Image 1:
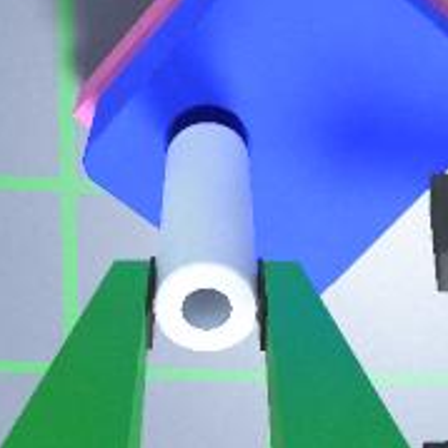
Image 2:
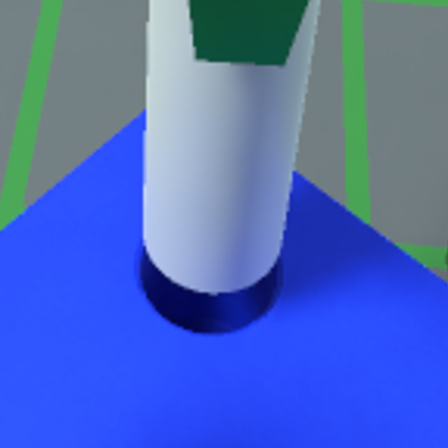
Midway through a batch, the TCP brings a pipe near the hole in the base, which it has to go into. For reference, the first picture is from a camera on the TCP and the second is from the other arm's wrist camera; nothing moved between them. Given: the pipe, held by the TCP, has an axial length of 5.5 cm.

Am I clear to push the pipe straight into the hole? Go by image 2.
Yes. It's lined up and straight, so guide it straight in.

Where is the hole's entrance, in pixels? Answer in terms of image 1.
(207, 144)

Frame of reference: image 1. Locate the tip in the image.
(207, 160)

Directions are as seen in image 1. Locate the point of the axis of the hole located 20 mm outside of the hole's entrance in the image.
(207, 187)

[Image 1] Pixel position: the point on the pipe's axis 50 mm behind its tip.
(206, 293)

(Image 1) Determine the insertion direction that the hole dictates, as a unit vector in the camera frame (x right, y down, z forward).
[0.00, -0.40, 0.92]

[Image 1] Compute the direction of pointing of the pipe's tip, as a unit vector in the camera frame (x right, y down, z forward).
[0.00, -0.40, 0.92]

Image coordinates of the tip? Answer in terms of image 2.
(212, 230)

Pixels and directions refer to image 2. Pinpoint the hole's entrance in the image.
(208, 267)

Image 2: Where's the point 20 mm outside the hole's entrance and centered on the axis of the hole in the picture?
(217, 167)

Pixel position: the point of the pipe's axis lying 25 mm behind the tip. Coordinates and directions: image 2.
(225, 91)

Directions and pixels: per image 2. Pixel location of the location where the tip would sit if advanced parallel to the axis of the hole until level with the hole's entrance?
(208, 267)

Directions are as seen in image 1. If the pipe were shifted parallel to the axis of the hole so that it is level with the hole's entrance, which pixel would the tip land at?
(207, 144)
